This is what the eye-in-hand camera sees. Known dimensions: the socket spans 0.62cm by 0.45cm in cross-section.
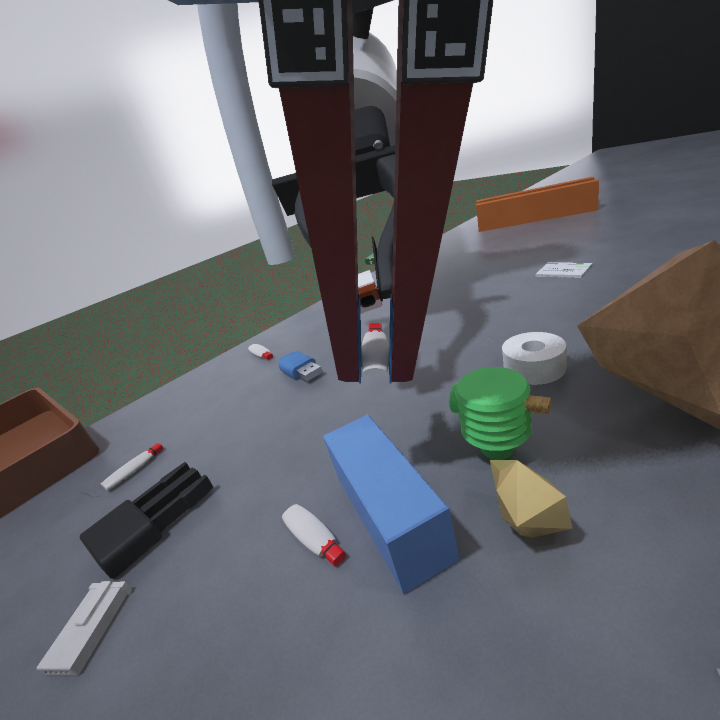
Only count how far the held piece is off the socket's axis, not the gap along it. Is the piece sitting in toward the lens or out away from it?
out
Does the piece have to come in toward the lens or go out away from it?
in
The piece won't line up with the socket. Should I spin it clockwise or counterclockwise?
Spin it 17° counterclockwise.
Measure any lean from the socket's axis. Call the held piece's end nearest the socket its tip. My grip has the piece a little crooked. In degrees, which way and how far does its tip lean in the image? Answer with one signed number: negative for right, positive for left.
-8°
